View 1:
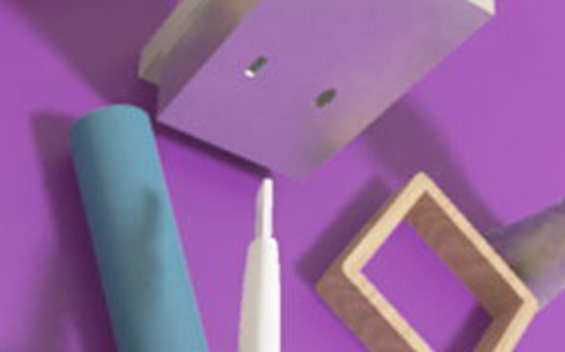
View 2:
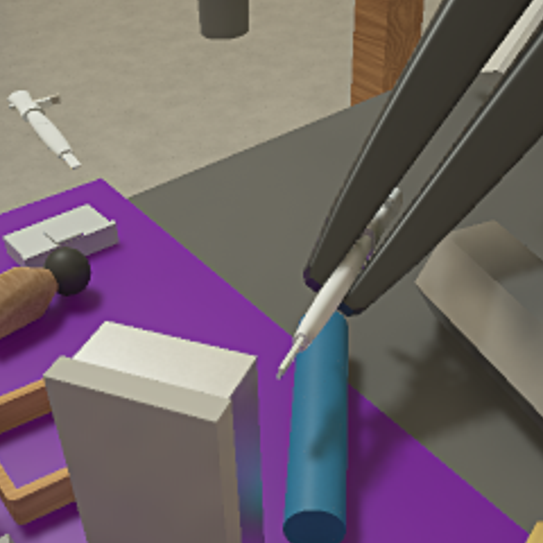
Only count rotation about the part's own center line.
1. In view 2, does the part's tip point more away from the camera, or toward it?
Toward
